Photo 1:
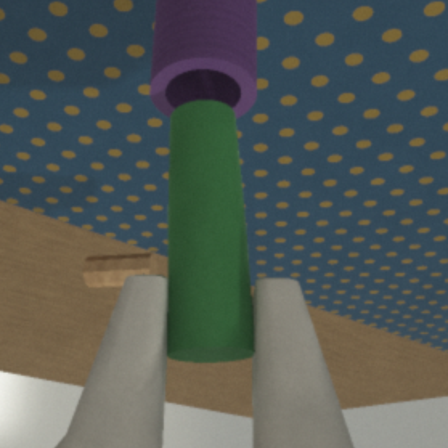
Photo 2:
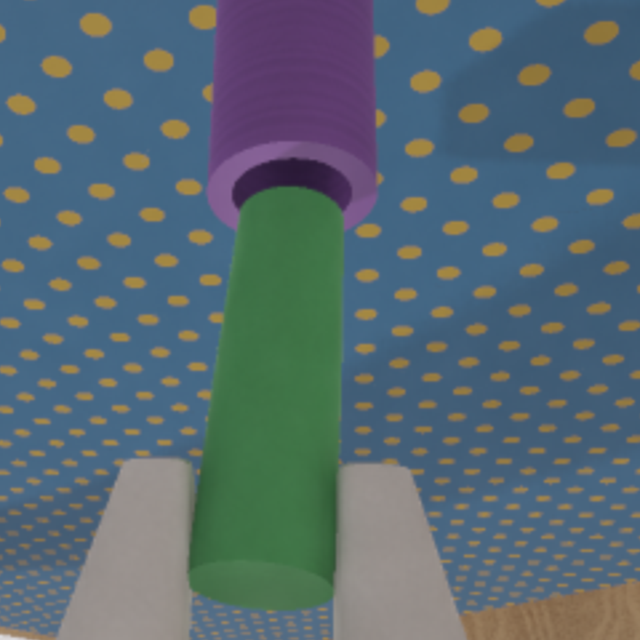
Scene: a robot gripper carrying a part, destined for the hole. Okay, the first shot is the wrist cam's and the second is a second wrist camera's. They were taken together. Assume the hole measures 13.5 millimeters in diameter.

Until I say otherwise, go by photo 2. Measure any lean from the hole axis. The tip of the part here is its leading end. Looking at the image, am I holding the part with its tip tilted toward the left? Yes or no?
No
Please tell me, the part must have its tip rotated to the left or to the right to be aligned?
To the left.
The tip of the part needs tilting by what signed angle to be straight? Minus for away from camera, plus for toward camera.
+4°
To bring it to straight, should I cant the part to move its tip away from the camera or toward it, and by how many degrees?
Tip toward the camera, 4°
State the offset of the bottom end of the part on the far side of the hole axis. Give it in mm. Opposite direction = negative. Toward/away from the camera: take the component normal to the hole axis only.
-1.2
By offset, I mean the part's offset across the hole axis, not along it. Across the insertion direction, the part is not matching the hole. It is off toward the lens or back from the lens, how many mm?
Toward the lens, 1.2 mm.
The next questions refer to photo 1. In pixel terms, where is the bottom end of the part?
(202, 118)
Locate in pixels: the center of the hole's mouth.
(203, 94)
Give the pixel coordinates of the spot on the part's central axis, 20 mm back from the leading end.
(206, 223)
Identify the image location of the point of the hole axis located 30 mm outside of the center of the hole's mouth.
(197, 249)
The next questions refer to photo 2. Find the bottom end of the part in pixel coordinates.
(291, 221)
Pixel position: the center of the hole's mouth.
(291, 195)
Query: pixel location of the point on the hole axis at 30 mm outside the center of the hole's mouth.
(287, 443)
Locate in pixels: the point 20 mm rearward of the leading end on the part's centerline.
(277, 379)
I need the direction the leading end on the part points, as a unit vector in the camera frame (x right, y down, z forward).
[0.11, -0.89, 0.45]
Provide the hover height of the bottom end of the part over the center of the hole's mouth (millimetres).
4.2
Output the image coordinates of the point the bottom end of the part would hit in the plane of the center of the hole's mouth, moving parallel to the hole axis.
(291, 189)
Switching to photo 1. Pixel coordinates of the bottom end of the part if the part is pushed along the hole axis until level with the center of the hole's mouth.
(203, 98)
